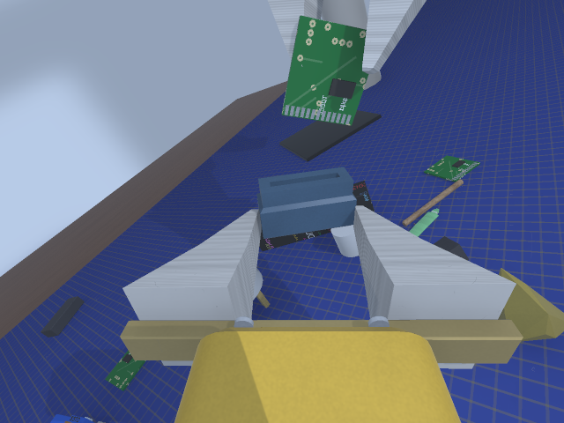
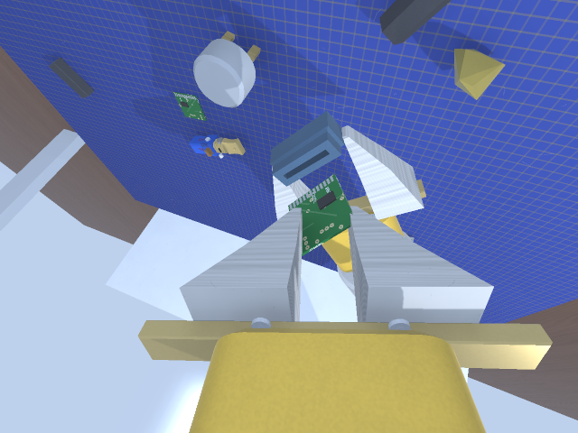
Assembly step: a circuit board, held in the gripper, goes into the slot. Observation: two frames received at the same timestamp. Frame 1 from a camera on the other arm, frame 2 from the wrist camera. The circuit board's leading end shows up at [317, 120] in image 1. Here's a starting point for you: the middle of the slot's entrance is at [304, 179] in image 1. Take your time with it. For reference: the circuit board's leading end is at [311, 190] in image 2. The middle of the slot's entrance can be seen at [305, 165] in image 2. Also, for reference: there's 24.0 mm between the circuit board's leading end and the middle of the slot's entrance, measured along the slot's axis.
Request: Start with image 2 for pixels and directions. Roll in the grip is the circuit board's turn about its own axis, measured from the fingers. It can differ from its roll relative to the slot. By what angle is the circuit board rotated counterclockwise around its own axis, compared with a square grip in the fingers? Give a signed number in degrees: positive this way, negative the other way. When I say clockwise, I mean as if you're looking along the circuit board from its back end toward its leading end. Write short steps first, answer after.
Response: Across its leading end, its midline runs from [288, 206] to [335, 174]
Square in the fingers, that would run from [283, 196] to [339, 185]
So it's rolled about 31° counterclockwise
Final answer: 31

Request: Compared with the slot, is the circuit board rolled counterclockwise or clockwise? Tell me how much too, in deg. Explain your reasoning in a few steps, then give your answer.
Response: Across its leading end, its midline runs from [288, 206] to [335, 174]
Matched to the slot, that would run from [290, 207] to [333, 173]
So it's rolled about 4° clockwise
Final answer: clockwise, 4°

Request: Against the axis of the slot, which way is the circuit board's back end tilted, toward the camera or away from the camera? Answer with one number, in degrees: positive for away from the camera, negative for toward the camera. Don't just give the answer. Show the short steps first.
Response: Leading end at [311, 190]
30 mm back along its center line: [327, 237]
If it were straight, that would be at [310, 243]
The difference has a component of 4.6 px toward the camera
At about 1.35 px/mm, that's 4.6 / 1.35 = 3.4 mm
Its back end leans asin(3.4 / 30) = 7° that way, so its leading end points away from the camera
Final answer: -7

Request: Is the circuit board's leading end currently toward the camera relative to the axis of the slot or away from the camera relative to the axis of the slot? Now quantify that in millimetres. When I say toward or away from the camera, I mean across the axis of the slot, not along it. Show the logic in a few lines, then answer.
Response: Image 2: leading end at [311, 190], slot at [305, 165]
Image 1: leading end at [317, 120], slot at [304, 179]
Let g be the gap along the axis, d the offset away from image 2's camera, and s the offset to the right in image 2
s ≈ 3.1 mm
In image 2 it looks 12.2 mm out along the axis: 0.67 g + 0.74 d - 0.01 s = 12.2
In image 1 it looks 22.4 mm out along the axis: 0.86 g - 0.45 d - 0.23 s = 22.4
Solving: g = 24.1 mm, d = -5.3 mm
Final answer: toward, 5.3 mm

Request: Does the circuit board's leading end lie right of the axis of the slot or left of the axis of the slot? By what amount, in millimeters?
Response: right, 3.1 mm

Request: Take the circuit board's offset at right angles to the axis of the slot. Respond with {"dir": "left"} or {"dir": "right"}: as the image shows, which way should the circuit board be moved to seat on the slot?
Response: {"dir": "left"}

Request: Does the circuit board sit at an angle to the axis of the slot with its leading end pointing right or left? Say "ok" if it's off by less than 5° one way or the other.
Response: left

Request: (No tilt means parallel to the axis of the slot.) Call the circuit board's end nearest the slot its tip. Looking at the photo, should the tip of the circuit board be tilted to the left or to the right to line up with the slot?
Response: To the right.
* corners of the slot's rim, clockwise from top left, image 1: [269, 182], [337, 172], [340, 176], [270, 186]
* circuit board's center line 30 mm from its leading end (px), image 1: [340, 29]
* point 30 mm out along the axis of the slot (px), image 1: [303, 107]
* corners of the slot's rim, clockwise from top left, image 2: [282, 175], [325, 149], [329, 153], [287, 179]
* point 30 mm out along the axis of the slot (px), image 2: [304, 207]
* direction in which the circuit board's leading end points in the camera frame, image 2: [-0.17, -0.69, 0.70]
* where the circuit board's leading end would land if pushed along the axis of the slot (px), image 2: [311, 157]
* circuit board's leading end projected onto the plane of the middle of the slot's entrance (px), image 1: [316, 175]
